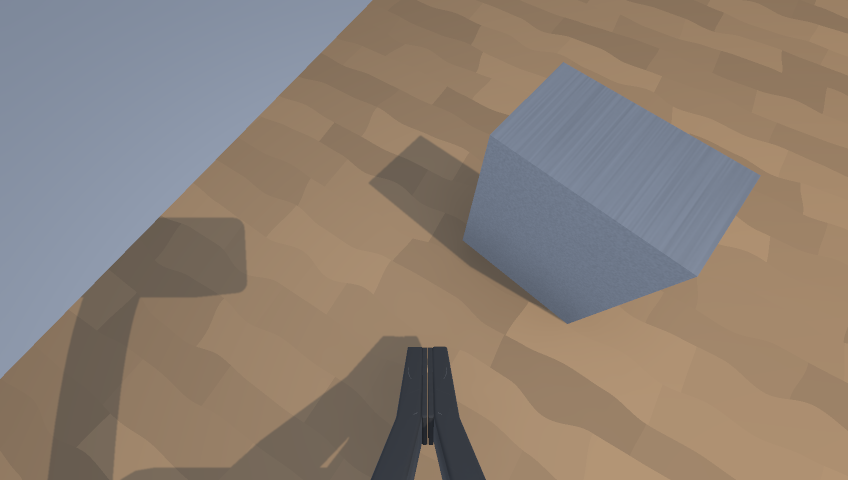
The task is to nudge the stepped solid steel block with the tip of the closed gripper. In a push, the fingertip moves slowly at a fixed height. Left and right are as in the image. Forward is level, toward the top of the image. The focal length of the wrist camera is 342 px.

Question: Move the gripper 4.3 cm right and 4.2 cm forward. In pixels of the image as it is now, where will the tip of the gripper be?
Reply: (533, 249)

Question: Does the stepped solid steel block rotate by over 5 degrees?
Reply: No
